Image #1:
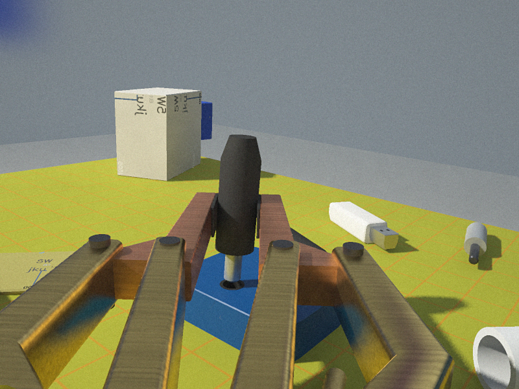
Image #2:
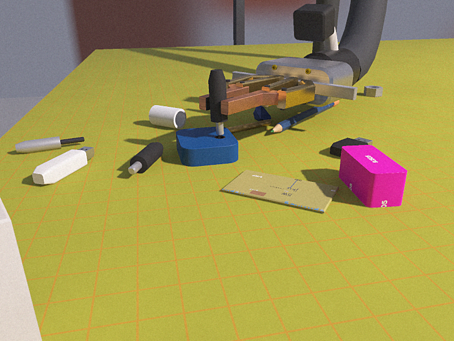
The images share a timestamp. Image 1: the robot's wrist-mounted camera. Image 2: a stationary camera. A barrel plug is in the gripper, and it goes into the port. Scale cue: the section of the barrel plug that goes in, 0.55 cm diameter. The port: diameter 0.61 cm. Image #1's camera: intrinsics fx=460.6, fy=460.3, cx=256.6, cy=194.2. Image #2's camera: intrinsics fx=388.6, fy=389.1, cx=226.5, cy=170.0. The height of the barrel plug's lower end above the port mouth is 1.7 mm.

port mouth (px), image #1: [232, 284]
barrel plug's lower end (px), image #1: [232, 279]
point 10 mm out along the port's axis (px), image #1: [233, 255]
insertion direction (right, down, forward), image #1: [-0.05, 0.96, 0.28]
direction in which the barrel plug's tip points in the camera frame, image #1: [-0.08, 0.96, 0.26]
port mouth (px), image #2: [219, 137]
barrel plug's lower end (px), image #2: [220, 134]
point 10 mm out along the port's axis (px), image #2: [219, 124]
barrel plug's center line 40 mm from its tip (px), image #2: [217, 79]
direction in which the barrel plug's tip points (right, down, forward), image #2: [0.05, 0.93, 0.38]
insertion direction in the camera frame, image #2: [0.01, 0.92, 0.38]
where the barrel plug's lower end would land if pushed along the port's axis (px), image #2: [220, 137]
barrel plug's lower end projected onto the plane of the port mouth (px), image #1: [232, 284]

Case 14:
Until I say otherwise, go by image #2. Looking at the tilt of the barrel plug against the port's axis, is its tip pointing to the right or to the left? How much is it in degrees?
right, 2 degrees

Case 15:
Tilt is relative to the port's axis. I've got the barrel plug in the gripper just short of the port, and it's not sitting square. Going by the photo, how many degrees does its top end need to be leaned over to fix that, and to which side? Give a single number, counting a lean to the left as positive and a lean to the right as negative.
-2°

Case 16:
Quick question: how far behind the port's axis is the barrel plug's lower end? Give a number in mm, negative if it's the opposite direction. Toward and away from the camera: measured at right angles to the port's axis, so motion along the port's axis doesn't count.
0.2

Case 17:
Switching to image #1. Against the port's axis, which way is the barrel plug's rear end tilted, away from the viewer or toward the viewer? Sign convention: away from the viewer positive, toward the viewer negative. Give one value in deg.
1
